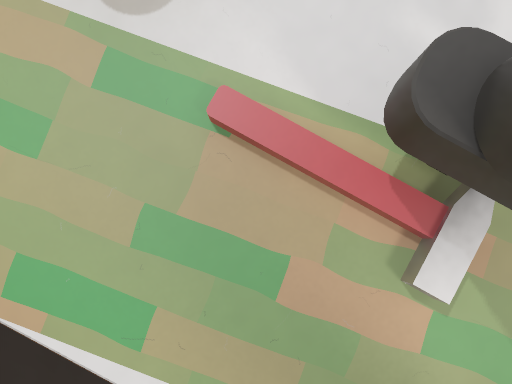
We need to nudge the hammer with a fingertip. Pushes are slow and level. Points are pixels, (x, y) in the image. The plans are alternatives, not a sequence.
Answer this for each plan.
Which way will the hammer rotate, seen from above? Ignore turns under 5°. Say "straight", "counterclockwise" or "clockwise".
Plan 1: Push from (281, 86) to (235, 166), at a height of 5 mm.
counterclockwise
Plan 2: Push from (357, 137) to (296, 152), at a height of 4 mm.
counterclockwise
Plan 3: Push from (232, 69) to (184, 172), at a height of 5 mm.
counterclockwise
